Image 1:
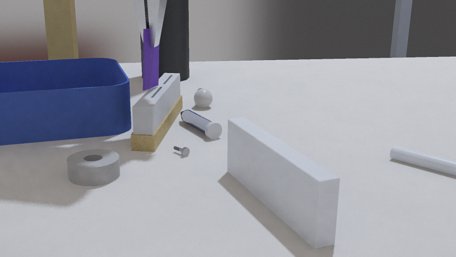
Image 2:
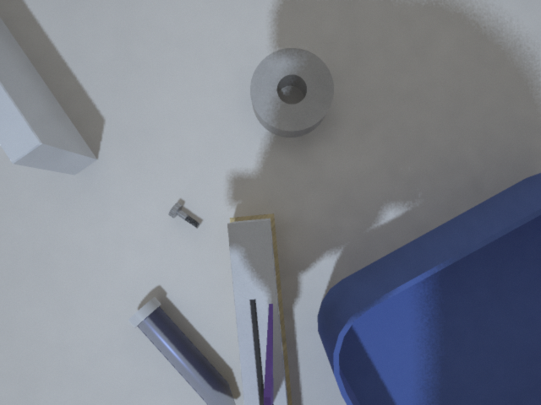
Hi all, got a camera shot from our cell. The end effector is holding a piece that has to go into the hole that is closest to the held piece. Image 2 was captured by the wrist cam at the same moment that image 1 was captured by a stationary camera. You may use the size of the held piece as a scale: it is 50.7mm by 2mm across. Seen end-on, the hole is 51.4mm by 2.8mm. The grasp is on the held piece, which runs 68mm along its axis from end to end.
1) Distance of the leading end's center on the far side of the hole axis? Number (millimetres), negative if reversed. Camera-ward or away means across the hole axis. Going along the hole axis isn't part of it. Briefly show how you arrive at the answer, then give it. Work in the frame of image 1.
Image 1: leading end at [150, 87], hole at [156, 91]
Image 2: leading end at [271, 355], hole at [257, 352]
Let g be the gap along the axis, d the offset away from image 1's camera, and s the offset to the right in image 1
s ≈ -6.4 mm
In image 1 it looks 4.8 mm out along the axis: 0.97 g + 0.25 d = 4.8
In image 2 it looks 0.6 mm out along the axis: 0.37 g + 0.84 d + 0.39 s = 0.6
Solving: g = 4.5 mm, d = 1.7 mm
Answer: 1.7

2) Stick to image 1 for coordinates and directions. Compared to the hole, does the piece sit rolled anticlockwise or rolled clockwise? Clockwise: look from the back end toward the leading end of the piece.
clockwise

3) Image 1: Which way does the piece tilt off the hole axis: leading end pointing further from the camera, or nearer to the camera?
nearer

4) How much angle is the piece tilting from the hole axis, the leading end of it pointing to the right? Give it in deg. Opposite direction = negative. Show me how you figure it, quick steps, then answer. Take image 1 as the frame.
Leading end at [150, 87]
30 mm back along its center line: [151, 61]
If it were straight, that would be at [150, 62]
The difference has a component of 1.1 px to the right
At about 0.88 px/mm, that's 1.1 / 0.88 = 1.2 mm
Its back end leans asin(1.2 / 30) = 2° that way, so its leading end points to the left
Answer: -2
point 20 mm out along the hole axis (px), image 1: [156, 75]
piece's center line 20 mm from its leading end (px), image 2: [270, 380]
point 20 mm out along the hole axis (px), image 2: [255, 371]
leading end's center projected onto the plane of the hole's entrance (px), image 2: [271, 351]
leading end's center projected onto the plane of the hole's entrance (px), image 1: [151, 91]

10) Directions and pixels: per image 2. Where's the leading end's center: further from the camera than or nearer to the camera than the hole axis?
nearer

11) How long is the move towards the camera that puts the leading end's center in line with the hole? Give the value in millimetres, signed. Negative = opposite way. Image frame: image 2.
-0.9
